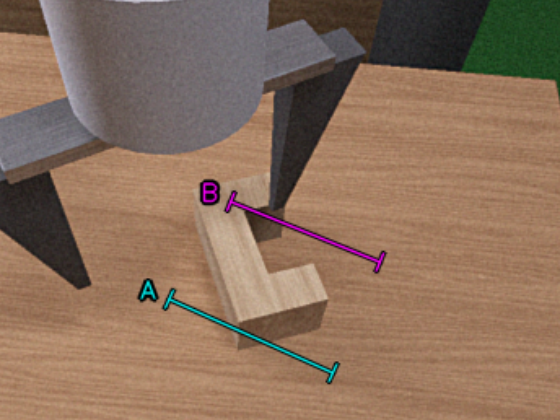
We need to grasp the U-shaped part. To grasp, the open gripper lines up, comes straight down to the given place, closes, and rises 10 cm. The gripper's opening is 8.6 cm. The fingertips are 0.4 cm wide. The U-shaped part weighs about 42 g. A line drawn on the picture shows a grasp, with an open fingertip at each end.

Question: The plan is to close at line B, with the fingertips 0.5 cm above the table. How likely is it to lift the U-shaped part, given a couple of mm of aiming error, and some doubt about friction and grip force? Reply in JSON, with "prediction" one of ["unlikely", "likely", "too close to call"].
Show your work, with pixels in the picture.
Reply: Open fingertips: [230, 201] and [379, 262]
Way in: clear.
The fingers overlap it by 2.3 cm from their tips.
They only catch its edge, so the first finger pushes it aside.
Answer: {"prediction": "unlikely"}
